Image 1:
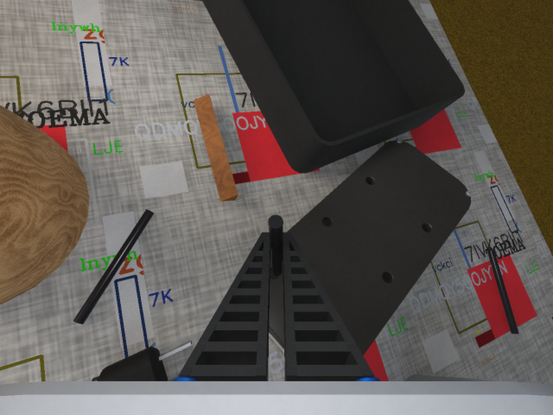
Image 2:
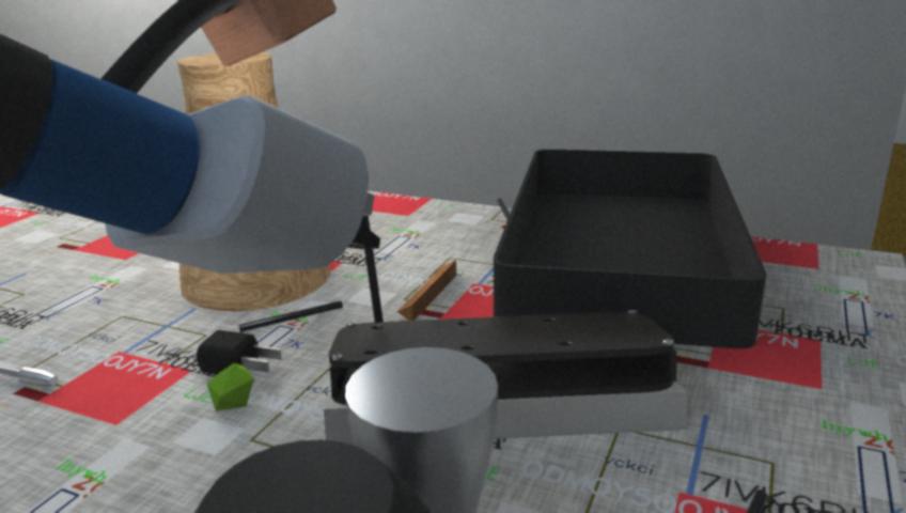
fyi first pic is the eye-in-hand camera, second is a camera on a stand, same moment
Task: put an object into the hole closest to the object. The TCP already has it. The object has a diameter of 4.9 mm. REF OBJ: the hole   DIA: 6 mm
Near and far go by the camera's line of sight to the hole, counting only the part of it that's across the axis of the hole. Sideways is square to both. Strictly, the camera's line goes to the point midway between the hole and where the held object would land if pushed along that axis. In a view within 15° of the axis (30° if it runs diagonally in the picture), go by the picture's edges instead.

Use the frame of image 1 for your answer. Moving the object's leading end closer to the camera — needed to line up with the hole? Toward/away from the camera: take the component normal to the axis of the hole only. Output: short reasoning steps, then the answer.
Image 1: tip at (277, 271), hole at (274, 272)
Image 2: tip at (379, 322), hole at (377, 327)
Let g be the gap along the axis, d the offset away from image 1's camera, and s the offset to the right in image 1
s ≈ 1.2 mm
In image 1 it looks 1.7 mm out along the axis: 0.26 g + 0.97 d - 0.02 s = 1.7
In image 2 it looks 2.7 mm out along the axis: 0.97 g + 0.06 d - 0.24 s = 2.7
Solving: g = 3.0 mm, d = 1.0 mm
=> yes
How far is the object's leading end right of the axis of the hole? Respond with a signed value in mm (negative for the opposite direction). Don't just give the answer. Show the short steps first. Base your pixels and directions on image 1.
Tip at (277, 271), hole at (274, 272)
Gap along the axis ≈ 3.0 mm
Pushed straight in, it lands at (276, 272)
Its miss has a component of 2.3 px right
Scale that way ≈ 1.85 px/mm
Offset = 2.3 / 1.85 = 1.2 mm
=> 1.2
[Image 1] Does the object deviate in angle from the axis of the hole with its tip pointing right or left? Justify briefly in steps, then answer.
Tip at (277, 271)
50 mm back along its center line: (276, 237)
If it were straight, that would be at (294, 238)
The difference has a component of 16.7 px left
At about 2.72 px/mm, that's 16.7 / 2.72 = 6.1 mm
Its back end leans asin(6.1 / 50) = 7° that way, so its tip points right
=> right
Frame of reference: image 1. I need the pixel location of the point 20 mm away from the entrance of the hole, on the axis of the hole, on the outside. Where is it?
(278, 262)
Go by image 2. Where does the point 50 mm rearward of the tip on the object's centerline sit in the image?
(365, 228)
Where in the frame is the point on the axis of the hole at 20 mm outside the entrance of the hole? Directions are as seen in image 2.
(375, 290)
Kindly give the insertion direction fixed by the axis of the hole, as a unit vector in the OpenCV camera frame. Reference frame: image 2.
[0.04, 0.99, 0.16]
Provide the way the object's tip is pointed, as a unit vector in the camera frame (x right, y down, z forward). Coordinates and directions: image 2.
[0.13, 0.99, 0.07]
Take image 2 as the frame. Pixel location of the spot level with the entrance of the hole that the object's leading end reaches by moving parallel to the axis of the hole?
(379, 327)
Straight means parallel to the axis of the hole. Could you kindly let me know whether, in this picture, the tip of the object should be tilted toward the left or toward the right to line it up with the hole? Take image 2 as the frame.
The tip should be tilted toward the left.
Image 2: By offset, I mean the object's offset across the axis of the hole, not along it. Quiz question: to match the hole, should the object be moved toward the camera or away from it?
Away from it
